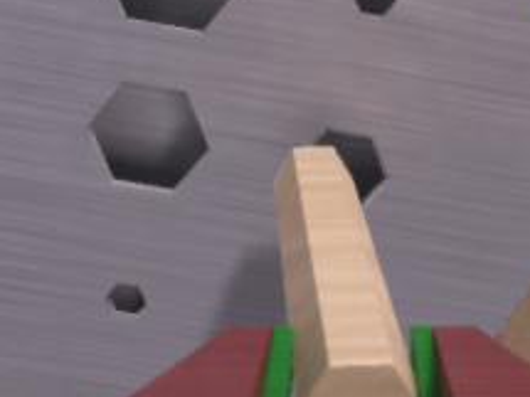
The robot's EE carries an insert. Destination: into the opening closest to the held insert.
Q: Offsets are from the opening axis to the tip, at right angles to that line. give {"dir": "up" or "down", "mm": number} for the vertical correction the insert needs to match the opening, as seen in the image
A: {"dir": "down", "mm": 1.7}
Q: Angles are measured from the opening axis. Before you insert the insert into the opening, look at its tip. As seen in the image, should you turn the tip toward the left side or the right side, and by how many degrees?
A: The right side, 5 degrees
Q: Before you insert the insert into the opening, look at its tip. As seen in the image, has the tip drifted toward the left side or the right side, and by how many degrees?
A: The left side, 5 degrees
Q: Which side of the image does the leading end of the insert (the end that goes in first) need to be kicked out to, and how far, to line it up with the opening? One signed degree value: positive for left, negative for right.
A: -5°
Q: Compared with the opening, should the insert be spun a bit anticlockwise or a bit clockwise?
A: clockwise
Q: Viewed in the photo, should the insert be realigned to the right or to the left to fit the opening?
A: Right
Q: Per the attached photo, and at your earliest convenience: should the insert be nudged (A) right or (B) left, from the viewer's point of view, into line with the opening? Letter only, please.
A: A
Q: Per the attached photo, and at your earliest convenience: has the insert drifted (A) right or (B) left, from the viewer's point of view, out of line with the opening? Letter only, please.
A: B
